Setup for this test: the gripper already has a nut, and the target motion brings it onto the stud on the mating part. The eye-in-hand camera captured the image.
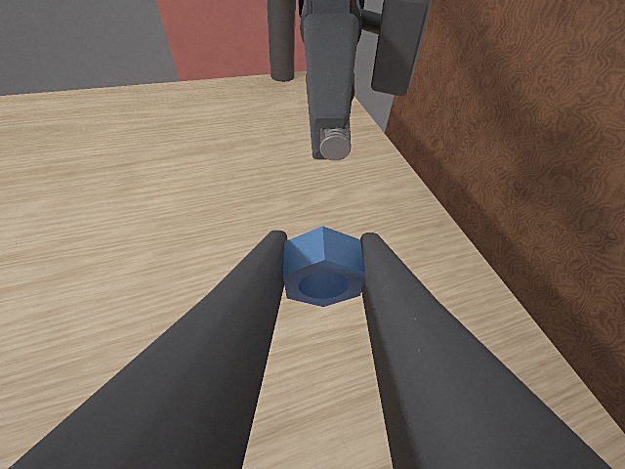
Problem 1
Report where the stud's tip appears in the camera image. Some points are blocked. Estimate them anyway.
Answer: (335, 149)
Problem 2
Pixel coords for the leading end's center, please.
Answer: (322, 252)
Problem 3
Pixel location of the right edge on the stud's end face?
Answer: (350, 149)
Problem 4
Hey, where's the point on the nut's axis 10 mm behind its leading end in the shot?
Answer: (323, 276)
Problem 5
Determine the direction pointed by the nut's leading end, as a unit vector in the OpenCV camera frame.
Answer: [-0.04, -0.76, 0.65]
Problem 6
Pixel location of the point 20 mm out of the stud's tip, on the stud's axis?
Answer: (335, 176)
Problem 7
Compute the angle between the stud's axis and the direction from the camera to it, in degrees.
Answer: 37 degrees
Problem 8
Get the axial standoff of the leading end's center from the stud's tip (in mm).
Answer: 64.5 mm
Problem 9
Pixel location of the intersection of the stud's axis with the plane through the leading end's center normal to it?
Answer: (335, 259)
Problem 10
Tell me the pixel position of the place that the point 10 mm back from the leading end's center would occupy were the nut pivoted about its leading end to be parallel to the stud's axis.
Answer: (321, 277)
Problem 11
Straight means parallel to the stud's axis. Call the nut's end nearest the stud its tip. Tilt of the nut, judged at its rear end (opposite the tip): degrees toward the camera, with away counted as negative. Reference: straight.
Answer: 4°
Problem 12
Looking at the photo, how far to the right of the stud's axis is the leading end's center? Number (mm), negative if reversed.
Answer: -5.1
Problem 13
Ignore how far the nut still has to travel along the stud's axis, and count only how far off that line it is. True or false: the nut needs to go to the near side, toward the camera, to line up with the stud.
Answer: False
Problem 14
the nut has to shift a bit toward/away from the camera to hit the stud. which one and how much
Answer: away, 4.3 mm
